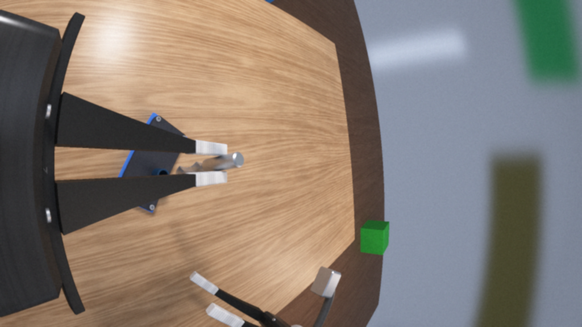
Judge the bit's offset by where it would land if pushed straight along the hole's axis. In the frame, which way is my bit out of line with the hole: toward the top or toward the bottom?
top
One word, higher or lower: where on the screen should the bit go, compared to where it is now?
lower
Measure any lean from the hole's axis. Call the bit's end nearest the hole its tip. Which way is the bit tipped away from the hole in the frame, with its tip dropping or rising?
dropping
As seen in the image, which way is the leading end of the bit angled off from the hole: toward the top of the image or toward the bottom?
bottom
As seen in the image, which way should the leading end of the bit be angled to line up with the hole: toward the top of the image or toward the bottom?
top
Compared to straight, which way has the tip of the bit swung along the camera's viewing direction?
Toward the camera
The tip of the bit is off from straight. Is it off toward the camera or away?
toward
